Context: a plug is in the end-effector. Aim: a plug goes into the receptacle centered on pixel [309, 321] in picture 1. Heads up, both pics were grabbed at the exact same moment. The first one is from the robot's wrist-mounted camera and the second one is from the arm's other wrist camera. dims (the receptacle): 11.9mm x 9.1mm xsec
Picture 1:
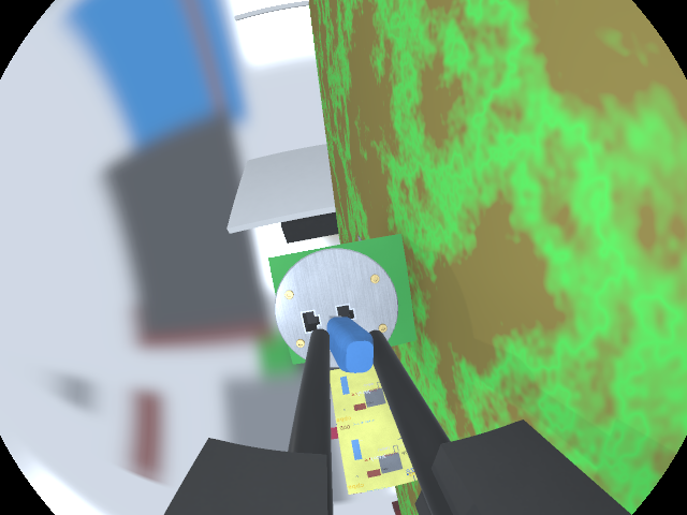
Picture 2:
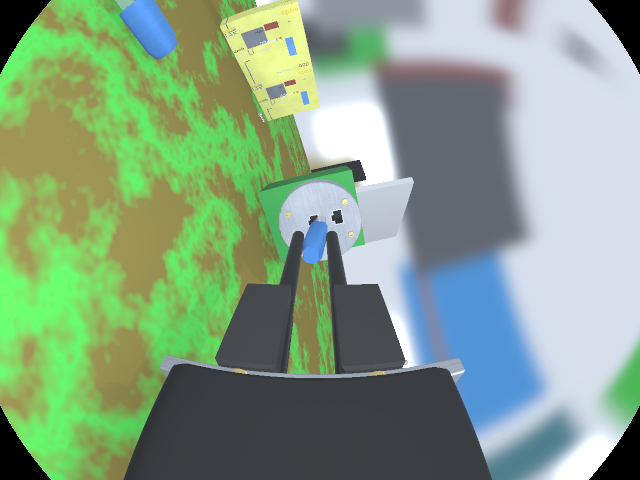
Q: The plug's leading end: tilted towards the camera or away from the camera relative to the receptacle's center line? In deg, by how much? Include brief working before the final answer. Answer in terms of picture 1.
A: Leading end at (334, 326)
30 mm back along its center line: (347, 341)
If it were straight, that would be at (336, 348)
The difference has a component of 7.5 px towards the camera
At about 2.16 px/mm, that's 7.5 / 2.16 = 3.5 mm
Its rear end leans asin(3.5 / 30) = 7° that way, so its leading end points away from the camera
Answer: away, 7°
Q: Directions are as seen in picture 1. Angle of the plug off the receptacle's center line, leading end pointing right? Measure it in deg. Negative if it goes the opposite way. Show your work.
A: Leading end at (334, 326)
30 mm back along its center line: (347, 341)
If it were straight, that would be at (336, 348)
The difference has a component of 10.3 px right
At about 2.39 px/mm, that's 10.3 / 2.39 = 4.3 mm
Its rear end leans asin(4.3 / 30) = 8° that way, so its leading end points left
Answer: -8
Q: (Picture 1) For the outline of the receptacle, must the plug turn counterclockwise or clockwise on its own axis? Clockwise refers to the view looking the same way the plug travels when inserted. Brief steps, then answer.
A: Across its leading end, its midline runs from (326, 326) to (342, 326)
Matched to the receptacle, that would run from (326, 328) to (342, 324)
So it's rolled about 13° clockwise
Answer: counterclockwise
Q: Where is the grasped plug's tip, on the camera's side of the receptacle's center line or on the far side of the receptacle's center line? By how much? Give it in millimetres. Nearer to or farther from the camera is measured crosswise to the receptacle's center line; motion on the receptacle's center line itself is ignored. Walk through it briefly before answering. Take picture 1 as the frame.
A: Picture 1: leading end at (334, 326), receptacle at (309, 321)
Picture 2: leading end at (321, 222), receptacle at (338, 216)
Let g be the gap along the axis, d the offset away from picture 1's camera, and s the offset to the right in picture 1
s ≈ 14.0 mm
In picture 1 it looks -1.0 mm out along the axis: 0.31 g + 0.94 d - 0.15 s = -1.0
In picture 2 it looks 0.9 mm out along the axis: 0.32 g - 0.9 d - 0.31 s = 0.9
Solving: g = 10.2 mm, d = -2.2 mm
Answer: camera's side, 2.2 mm
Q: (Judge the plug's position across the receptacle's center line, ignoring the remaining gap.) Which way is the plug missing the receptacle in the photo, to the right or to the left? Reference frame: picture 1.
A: It's missing it to the right.
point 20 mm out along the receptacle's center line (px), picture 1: (306, 333)
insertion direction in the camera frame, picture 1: [-0.06, -0.04, 1.00]
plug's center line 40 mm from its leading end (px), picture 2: (313, 247)
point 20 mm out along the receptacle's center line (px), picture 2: (340, 224)
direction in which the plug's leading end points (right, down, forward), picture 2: [0.15, -0.49, 0.86]
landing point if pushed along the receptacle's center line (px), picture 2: (321, 218)
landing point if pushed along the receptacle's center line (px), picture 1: (334, 320)
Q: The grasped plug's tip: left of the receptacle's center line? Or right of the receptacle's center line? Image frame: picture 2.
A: left
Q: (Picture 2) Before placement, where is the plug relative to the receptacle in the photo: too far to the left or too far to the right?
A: It's too far to the left.
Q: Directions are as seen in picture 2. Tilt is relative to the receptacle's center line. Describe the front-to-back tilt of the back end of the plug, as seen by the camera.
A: Leaning away from the camera
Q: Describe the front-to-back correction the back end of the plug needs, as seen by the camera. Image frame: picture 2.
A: Leaning toward the camera
